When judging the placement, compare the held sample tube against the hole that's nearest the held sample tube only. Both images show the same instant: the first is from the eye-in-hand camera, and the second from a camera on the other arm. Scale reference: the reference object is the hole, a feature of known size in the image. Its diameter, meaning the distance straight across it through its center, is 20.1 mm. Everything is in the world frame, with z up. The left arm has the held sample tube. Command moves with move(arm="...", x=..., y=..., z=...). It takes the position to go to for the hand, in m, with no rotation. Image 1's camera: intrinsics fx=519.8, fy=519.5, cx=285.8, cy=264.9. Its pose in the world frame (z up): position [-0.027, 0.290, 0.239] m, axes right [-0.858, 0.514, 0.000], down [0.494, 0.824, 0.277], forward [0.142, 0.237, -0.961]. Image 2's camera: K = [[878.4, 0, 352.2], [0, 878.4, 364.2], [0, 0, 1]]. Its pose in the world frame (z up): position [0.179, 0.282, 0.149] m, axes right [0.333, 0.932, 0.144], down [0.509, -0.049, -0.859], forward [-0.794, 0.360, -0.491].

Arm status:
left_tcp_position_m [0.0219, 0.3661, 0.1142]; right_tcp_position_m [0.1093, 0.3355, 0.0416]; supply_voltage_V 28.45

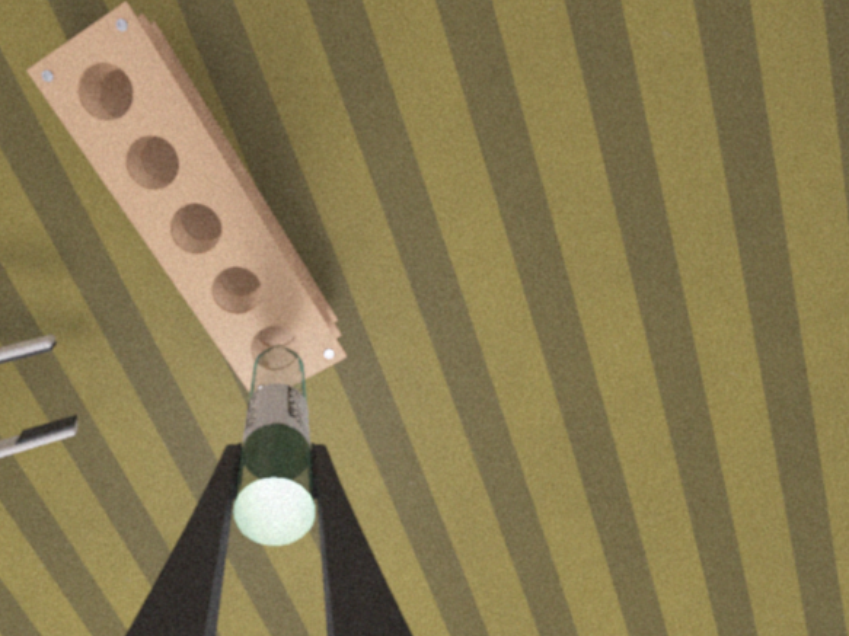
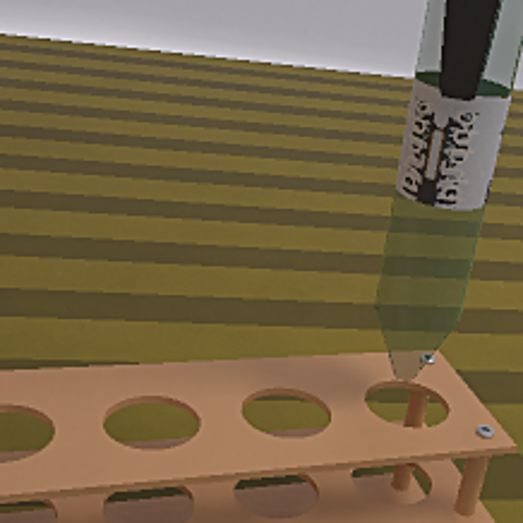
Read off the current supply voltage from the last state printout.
28.45 V
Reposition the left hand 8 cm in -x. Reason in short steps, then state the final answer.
Now at [0.0219, 0.3661, 0.1142]
Move by [-0.0800, 0.0000, 0.0000]
x: 0.0219 - 0.0800 = -0.0581
y: 0.3661 + 0.0000 = 0.3661
z: 0.1142 + 0.0000 = 0.1142
So: move(arm="left", x=-0.0581, y=0.3661, z=0.1142)
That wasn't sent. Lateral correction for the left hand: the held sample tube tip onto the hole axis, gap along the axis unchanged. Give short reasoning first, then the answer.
Now at [0.0219, 0.3661, 0.1142]
Move by [0.0027, 0.0008, 0.0000]
x: 0.0219 + 0.0027 = 0.0246
y: 0.3661 + 0.0008 = 0.3669
z: 0.1142 + 0.0000 = 0.1142
So: move(arm="left", x=0.0246, y=0.3669, z=0.1142)
